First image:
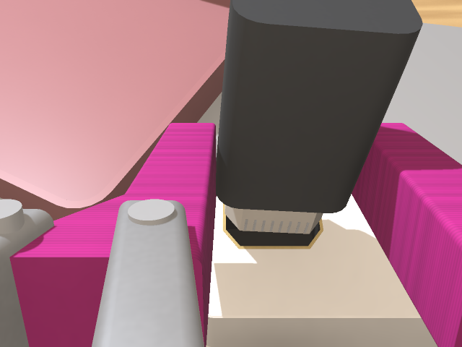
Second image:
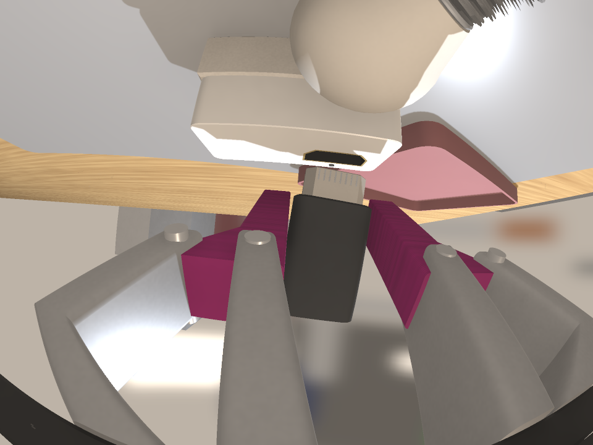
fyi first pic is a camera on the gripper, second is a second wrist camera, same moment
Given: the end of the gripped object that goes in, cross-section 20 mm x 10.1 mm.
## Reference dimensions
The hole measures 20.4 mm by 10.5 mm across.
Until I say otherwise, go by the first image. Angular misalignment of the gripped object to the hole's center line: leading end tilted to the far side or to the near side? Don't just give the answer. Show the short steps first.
If it were straight, the gripped object would be seen about 35° from end-on
It's seen about 39° from end-on
Its tail end leans 39 - 35 = 4° to the far side, so its leading end points to the near side
So: Near side

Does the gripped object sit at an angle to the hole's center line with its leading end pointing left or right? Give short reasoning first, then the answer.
Leading end at (272, 212)
30 mm back along its center line: (301, 97)
If it were straight, that would be at (286, 102)
The difference has a component of 14.3 px right
At about 6.35 px/mm, that's 14.3 / 6.35 = 2.3 mm
Its tail end leans asin(2.3 / 30) = 4° that way, so its leading end points left
So: Left

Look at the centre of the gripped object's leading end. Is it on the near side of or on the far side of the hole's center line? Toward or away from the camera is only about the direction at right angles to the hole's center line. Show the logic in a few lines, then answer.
The first image: leading end at (272, 212), hole at (272, 225)
The second image: leading end at (336, 173), hole at (335, 158)
Let g be the gap along the axis, d the offset away from the first image's camera, and s the offset to the right in the first image
s ≈ -0.3 mm
In the first image it looks 2.5 mm out along the axis: 0.56 g + 0.83 d = 2.5
In the second image it looks 5.2 mm out along the axis: 0.95 g + 0.31 d - 0.1 s = 5.2
Solving: g = 5.7 mm, d = -0.8 mm
So: Near side
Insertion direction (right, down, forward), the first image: [0.00, 0.64, 0.77]
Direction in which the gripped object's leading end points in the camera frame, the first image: [-0.08, 0.68, 0.73]
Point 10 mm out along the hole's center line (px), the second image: (334, 186)
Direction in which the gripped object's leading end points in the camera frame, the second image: [0.16, -0.99, 0.03]
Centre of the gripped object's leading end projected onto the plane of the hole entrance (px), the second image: (337, 157)
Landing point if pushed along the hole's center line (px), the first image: (271, 228)

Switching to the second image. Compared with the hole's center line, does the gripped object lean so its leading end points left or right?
Right

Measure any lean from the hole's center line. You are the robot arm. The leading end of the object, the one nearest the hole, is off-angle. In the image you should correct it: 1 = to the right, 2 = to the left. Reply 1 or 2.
2
